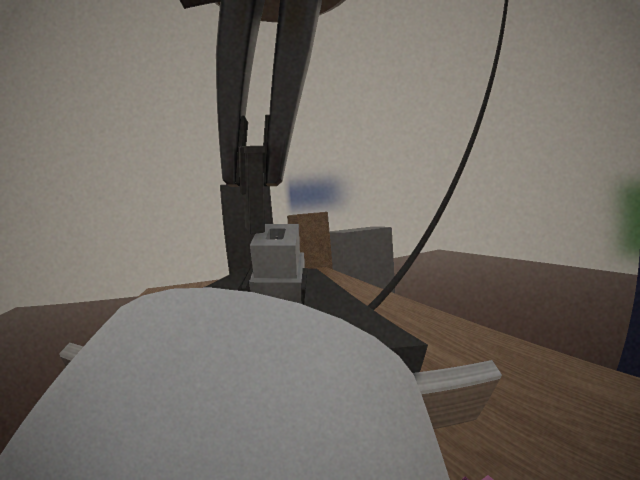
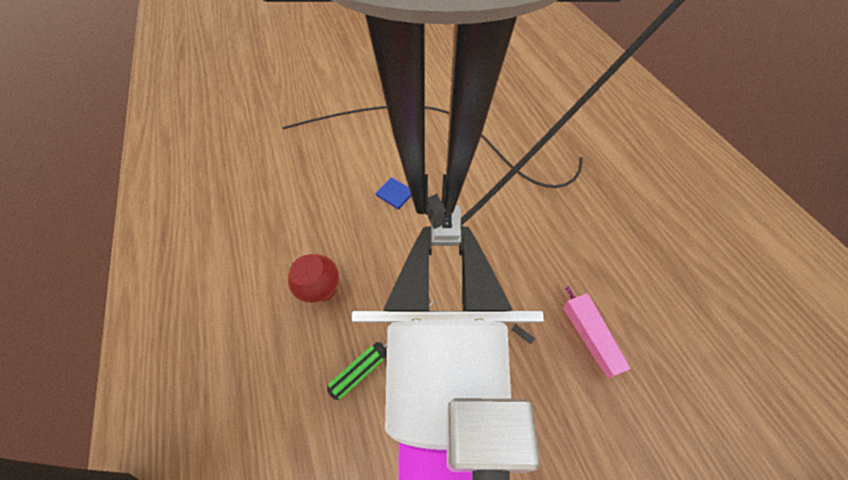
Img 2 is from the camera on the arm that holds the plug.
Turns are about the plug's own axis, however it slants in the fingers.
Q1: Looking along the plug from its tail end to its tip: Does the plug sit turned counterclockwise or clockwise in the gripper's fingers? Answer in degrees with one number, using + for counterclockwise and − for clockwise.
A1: +26

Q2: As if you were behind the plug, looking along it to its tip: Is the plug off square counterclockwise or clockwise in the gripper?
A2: counterclockwise

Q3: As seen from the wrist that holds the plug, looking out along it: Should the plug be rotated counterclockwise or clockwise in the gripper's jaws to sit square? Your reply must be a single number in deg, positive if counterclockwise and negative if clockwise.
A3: -26
